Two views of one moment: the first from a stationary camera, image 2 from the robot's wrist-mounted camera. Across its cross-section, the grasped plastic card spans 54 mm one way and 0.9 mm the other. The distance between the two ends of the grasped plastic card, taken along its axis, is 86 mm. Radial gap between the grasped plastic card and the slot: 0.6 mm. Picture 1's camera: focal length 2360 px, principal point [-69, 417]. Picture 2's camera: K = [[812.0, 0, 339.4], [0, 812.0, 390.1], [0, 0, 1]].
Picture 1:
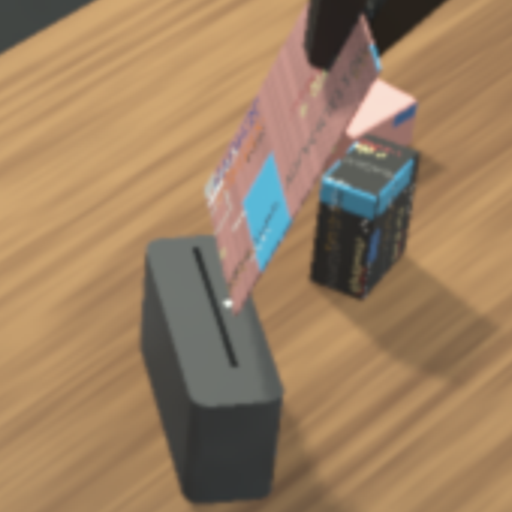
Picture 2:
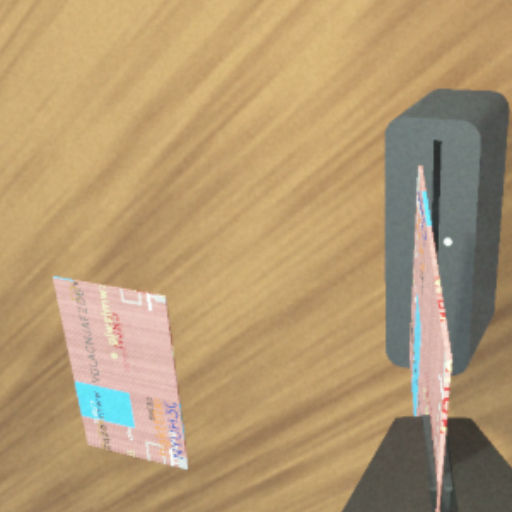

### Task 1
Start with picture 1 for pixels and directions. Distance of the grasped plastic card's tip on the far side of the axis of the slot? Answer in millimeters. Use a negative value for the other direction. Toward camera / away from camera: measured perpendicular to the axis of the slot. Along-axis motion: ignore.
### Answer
+0.1

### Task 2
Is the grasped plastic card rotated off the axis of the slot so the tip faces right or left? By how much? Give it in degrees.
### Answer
20° left

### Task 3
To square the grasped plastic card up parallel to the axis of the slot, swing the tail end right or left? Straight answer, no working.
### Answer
left

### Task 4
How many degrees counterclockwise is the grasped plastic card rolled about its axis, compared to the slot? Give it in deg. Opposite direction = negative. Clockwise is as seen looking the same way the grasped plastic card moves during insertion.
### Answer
-2

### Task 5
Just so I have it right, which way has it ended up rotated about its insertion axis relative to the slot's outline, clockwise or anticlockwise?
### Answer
Clockwise

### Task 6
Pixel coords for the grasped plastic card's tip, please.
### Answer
[220, 251]

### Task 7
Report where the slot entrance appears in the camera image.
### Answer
[214, 305]

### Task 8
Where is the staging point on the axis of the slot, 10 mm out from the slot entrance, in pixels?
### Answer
[217, 277]

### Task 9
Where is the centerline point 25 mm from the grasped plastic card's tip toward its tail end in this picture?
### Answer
[258, 184]

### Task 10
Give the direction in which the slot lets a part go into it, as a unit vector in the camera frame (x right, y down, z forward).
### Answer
[0.01, 0.75, 0.66]

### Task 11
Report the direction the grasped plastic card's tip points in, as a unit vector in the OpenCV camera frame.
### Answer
[-0.33, 0.68, 0.65]

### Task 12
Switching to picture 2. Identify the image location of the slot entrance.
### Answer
[434, 240]

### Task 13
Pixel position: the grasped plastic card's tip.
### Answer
[415, 265]

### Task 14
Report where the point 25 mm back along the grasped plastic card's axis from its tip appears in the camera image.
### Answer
[420, 314]

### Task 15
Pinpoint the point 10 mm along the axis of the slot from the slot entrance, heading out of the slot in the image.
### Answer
[424, 253]

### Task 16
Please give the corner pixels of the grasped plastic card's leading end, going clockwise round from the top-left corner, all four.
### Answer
[417, 170], [421, 170], [412, 348], [409, 348]

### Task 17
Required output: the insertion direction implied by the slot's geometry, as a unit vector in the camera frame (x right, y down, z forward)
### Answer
[0.36, -0.50, 0.79]

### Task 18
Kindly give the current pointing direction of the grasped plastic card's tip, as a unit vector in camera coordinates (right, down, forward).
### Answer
[0.03, -0.58, 0.81]

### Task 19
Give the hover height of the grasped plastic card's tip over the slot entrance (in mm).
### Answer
19.4

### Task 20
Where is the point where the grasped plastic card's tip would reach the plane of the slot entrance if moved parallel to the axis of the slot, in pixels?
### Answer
[435, 239]

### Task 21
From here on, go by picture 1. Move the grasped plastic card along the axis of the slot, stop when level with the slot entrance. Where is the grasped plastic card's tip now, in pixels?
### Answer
[215, 305]
